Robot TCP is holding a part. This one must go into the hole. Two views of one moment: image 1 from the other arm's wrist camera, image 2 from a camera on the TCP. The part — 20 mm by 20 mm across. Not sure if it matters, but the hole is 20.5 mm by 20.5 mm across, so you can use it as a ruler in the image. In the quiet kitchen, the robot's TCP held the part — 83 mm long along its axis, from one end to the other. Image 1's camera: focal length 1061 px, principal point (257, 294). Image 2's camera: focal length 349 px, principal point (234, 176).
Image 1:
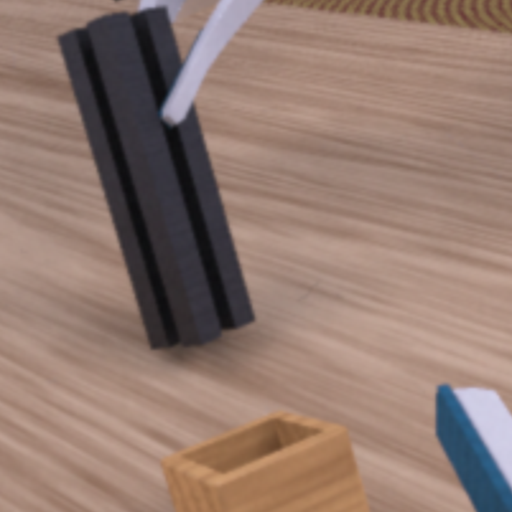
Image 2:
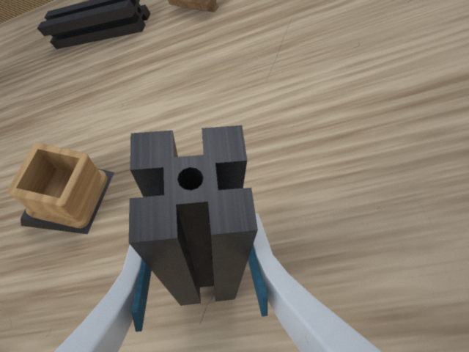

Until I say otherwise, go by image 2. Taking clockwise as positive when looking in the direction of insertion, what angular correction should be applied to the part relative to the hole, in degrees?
19.3°

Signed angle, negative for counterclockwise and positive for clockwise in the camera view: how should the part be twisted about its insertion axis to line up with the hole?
19.3°

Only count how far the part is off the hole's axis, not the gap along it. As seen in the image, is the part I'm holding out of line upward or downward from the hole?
downward

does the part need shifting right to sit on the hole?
no

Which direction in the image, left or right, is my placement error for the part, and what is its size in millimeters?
Right, 72.1 mm
